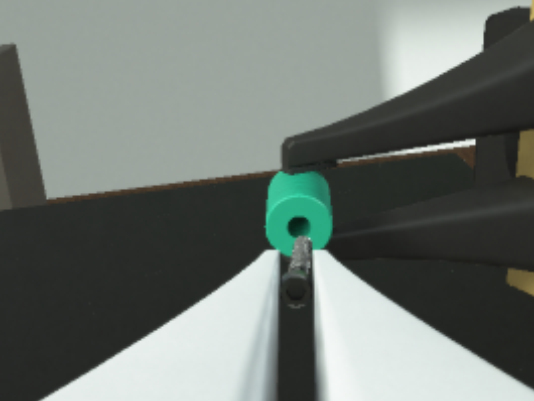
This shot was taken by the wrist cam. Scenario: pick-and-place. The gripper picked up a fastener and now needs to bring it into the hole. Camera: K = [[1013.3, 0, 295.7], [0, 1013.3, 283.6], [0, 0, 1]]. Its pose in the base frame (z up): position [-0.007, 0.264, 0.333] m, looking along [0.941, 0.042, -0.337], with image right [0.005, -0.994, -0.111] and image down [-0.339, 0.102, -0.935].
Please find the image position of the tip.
[303, 244]
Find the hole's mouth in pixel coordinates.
[299, 227]
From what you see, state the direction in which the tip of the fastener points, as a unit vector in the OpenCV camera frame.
[0.05, -0.29, 0.96]
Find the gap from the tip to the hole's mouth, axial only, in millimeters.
21.8 mm
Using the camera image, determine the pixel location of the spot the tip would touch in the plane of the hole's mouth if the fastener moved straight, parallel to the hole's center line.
[302, 210]
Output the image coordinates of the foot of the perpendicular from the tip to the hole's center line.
[299, 263]
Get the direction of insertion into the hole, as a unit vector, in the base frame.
[1.00, 0.00, 0.06]
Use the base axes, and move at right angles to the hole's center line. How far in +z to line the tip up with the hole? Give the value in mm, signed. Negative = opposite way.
-4.0
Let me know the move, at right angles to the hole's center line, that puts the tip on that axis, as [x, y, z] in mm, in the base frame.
[0.2, 1.2, -4.0]
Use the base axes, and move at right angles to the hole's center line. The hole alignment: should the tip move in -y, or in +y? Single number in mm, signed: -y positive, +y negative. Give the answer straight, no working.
-1.2
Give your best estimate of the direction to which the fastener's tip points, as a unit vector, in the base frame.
[1.00, -0.04, -0.06]
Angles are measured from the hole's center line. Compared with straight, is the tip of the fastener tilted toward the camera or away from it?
The tip is tilted 6° away from the camera.
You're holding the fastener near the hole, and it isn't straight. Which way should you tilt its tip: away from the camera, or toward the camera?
toward
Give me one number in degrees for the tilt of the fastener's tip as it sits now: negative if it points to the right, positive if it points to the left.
-3°
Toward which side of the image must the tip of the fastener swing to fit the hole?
Left
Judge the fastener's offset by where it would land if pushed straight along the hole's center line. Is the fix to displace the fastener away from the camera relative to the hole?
Yes
